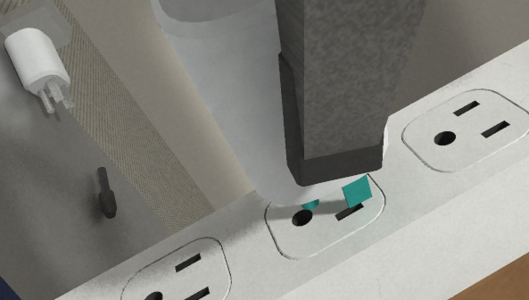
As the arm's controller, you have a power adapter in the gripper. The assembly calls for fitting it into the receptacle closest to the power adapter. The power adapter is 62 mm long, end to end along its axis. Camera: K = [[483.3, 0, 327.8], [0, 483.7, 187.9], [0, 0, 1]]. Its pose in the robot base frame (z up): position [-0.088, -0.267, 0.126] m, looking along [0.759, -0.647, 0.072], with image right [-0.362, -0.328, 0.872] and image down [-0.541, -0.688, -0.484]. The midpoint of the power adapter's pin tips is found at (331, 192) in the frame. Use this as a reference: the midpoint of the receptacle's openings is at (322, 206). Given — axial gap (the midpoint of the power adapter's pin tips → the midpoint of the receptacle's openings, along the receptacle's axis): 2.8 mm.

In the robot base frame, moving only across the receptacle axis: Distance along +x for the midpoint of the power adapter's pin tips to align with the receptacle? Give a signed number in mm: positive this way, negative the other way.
0.3
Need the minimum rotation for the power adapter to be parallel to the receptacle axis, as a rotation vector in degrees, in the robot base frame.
[-2, 0, -11]
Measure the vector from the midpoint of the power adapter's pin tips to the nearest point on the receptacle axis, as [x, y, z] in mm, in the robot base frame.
[0.3, 0.0, -3.6]
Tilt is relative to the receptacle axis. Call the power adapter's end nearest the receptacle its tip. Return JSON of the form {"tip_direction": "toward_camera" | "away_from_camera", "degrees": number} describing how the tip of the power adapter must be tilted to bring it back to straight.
{"tip_direction": "toward_camera", "degrees": 11}
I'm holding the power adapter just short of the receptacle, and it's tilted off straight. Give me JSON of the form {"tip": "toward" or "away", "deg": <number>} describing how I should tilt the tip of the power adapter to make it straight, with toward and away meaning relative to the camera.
{"tip": "toward", "deg": 11}
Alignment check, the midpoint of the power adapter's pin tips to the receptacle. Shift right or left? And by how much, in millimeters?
3.6 mm left
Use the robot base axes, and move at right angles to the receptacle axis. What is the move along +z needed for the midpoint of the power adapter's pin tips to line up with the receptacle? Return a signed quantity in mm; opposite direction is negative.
-3.6
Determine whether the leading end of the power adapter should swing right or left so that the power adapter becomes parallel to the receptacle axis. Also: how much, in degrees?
3° right
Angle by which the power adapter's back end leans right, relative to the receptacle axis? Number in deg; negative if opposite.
3
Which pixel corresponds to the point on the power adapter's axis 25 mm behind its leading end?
(305, 124)
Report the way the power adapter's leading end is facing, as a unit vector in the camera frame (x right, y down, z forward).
[0.22, 0.59, 0.78]
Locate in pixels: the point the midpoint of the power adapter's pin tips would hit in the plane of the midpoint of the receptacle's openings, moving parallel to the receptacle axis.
(334, 200)
